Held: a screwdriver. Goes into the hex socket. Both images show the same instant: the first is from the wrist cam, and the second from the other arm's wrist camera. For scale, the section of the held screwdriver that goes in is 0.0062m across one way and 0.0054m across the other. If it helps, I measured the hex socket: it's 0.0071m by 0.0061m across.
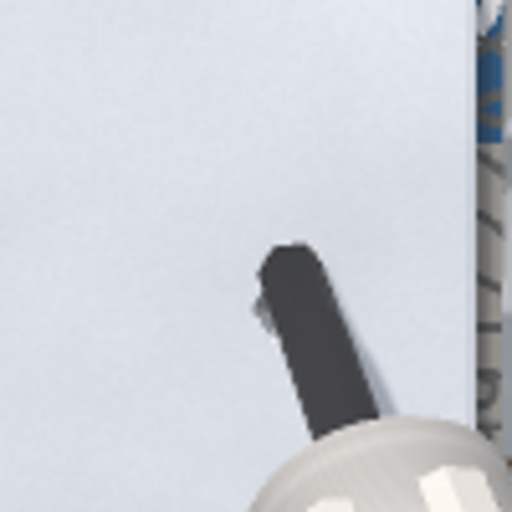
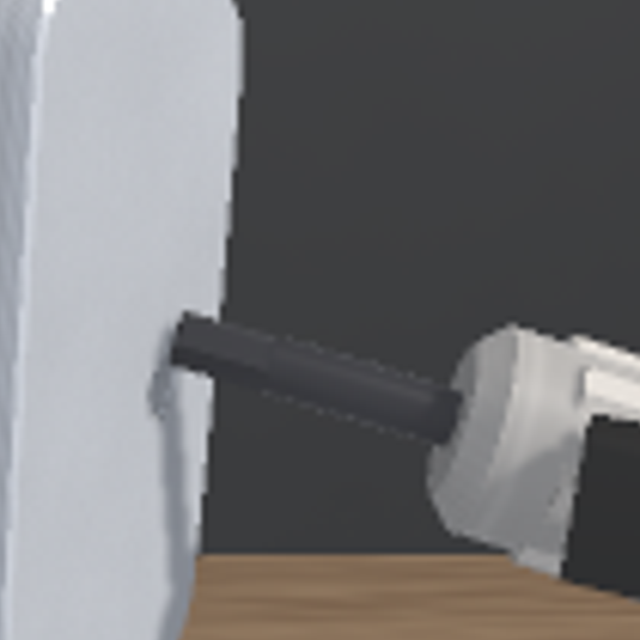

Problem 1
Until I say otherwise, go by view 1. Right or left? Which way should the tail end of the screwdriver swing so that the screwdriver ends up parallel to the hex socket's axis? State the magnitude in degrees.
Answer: 18° left
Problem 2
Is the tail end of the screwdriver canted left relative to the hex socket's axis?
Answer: No
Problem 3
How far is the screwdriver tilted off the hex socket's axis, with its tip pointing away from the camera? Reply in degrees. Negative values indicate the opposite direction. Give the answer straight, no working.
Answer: -8
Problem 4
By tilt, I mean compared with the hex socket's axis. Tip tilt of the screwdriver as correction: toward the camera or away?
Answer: As correction, the tip should be tilted 8° away from the camera.
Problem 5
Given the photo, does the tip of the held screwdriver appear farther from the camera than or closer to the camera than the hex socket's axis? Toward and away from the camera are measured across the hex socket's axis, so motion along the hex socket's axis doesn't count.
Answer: Closer
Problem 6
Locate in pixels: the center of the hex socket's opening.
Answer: [288, 311]
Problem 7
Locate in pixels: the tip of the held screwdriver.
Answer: [288, 264]
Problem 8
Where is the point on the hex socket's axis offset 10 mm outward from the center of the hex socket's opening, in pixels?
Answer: [280, 367]
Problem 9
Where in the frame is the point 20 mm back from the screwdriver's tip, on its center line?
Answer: [340, 409]
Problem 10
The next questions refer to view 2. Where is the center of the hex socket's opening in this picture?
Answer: [160, 388]
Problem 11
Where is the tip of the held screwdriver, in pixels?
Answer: [174, 337]
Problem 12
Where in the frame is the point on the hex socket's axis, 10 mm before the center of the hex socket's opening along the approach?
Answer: [251, 405]
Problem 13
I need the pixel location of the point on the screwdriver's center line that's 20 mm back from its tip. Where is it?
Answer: [361, 391]
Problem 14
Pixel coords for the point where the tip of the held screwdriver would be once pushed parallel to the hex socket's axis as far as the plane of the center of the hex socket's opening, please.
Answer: [166, 335]
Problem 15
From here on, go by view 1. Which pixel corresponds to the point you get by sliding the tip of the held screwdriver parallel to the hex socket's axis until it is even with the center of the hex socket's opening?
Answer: [289, 259]
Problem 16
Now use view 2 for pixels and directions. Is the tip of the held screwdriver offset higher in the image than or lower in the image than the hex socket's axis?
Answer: Higher
